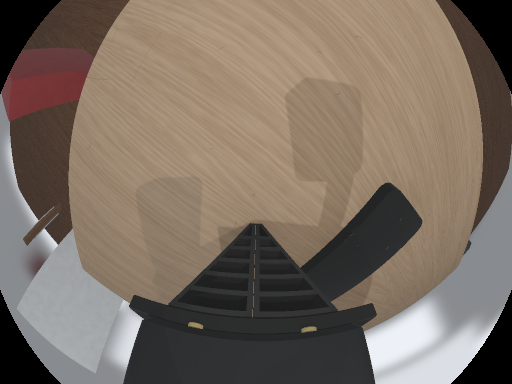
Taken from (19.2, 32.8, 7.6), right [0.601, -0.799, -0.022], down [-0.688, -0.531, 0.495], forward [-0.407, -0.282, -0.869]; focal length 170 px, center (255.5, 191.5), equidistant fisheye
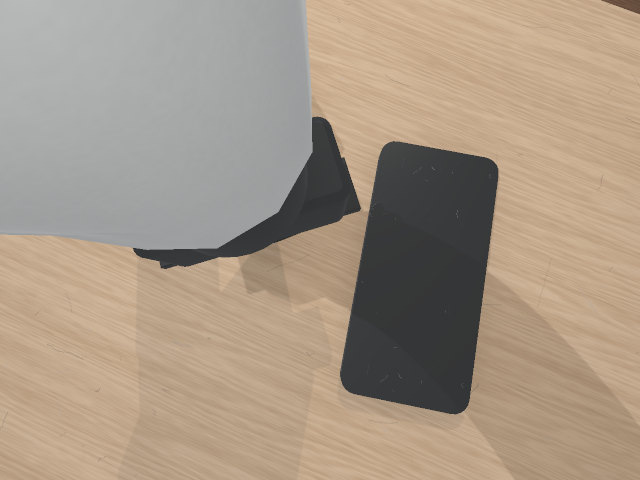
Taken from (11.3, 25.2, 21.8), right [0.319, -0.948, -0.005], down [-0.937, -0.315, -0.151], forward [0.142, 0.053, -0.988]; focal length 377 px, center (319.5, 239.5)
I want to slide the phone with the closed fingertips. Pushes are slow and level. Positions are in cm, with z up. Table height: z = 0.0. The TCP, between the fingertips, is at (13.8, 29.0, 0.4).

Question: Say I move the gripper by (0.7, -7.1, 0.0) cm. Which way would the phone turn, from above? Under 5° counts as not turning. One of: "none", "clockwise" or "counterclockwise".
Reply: none
